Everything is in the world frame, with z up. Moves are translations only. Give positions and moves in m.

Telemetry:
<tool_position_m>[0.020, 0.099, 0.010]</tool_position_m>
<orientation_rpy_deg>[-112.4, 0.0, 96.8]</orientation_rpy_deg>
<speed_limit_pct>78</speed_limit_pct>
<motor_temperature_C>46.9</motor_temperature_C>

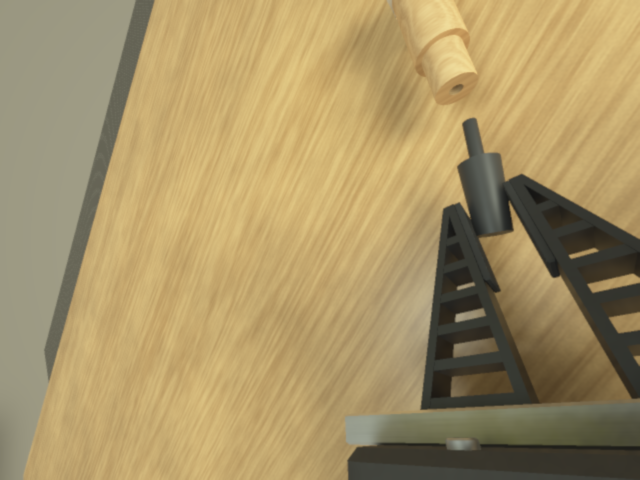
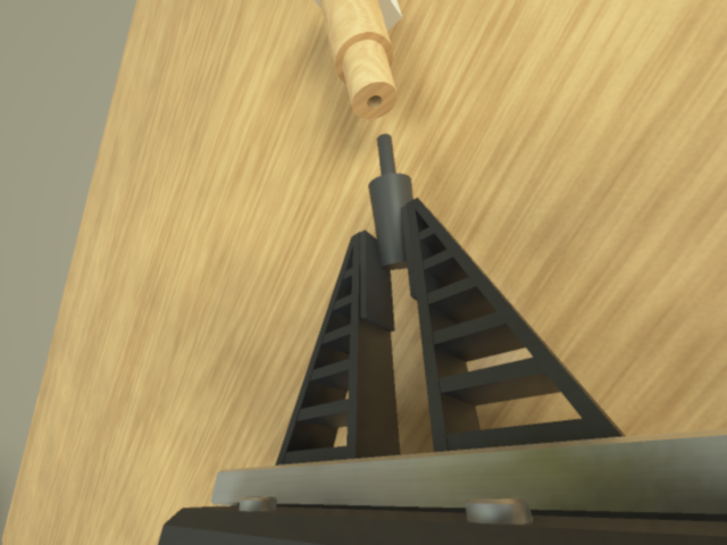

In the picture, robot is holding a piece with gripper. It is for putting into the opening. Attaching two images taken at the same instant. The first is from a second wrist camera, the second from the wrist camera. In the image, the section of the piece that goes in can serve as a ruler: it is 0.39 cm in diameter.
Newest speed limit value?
78%
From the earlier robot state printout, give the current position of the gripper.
[0.020, 0.099, 0.010]
